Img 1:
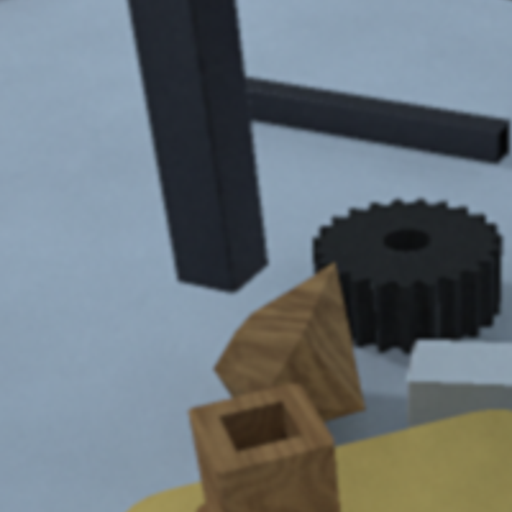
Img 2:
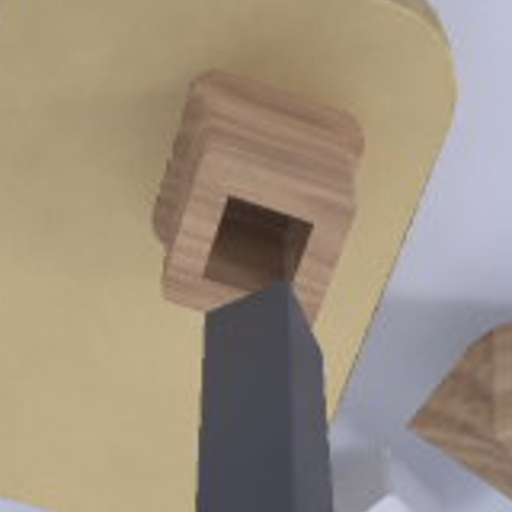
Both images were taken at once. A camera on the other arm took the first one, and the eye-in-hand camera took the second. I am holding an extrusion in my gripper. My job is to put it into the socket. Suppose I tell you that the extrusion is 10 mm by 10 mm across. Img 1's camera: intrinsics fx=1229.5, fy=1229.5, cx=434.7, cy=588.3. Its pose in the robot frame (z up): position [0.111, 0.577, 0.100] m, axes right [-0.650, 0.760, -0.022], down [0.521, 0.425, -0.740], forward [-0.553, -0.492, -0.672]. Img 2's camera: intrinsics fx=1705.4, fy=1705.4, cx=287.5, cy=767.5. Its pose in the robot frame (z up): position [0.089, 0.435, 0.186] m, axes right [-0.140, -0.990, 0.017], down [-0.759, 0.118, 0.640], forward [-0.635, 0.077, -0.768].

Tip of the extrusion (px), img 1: [223, 272]
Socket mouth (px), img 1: [259, 425]
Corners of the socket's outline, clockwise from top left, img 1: [218, 416], [282, 400], [302, 435], [236, 452]
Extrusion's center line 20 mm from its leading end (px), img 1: [202, 135]
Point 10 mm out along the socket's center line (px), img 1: [252, 372]
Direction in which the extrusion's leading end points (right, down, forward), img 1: [0.02, 0.74, 0.67]
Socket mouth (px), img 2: [257, 250]
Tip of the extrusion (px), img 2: [263, 336]
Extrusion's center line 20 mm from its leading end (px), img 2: [265, 426]
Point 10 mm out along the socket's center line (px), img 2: [257, 285]
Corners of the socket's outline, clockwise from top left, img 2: [228, 194], [314, 223], [285, 304], [201, 277]
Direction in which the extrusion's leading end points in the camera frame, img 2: [-0.02, -0.64, 0.77]
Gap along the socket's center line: 27 mm
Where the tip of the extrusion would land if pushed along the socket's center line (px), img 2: [262, 234]
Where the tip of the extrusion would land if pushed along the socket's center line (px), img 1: [247, 429]

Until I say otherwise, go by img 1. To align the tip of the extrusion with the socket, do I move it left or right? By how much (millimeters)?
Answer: 2 mm right

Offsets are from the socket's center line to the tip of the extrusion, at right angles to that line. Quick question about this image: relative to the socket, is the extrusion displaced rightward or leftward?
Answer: It's displaced leftward.

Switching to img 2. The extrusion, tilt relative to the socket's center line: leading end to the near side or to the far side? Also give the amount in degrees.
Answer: 0°
